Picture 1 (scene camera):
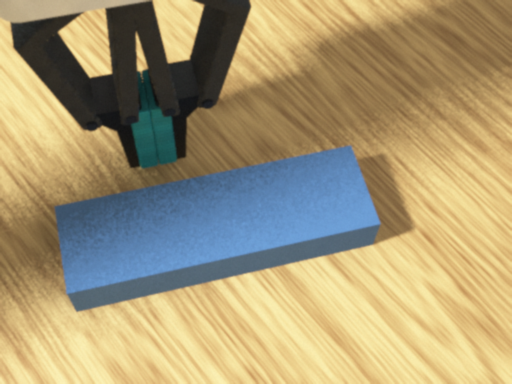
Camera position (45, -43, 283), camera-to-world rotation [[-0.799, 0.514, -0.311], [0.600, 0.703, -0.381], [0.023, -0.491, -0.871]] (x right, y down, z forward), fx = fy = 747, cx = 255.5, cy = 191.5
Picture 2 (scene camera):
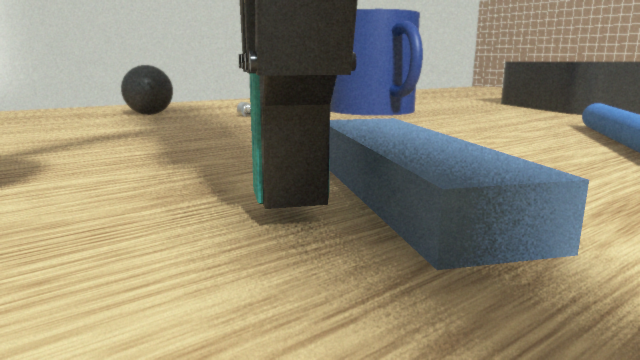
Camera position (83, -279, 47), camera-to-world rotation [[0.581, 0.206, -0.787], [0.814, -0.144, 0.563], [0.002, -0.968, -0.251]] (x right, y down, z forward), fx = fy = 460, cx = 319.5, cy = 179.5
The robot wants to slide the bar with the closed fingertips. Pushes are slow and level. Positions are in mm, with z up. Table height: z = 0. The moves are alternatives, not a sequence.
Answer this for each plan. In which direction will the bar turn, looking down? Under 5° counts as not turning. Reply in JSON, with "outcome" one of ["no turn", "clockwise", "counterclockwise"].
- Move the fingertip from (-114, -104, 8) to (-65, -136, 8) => {"outcome": "no turn"}
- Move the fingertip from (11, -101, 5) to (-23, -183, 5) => {"outcome": "clockwise"}
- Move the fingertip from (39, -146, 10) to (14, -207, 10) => {"outcome": "clockwise"}
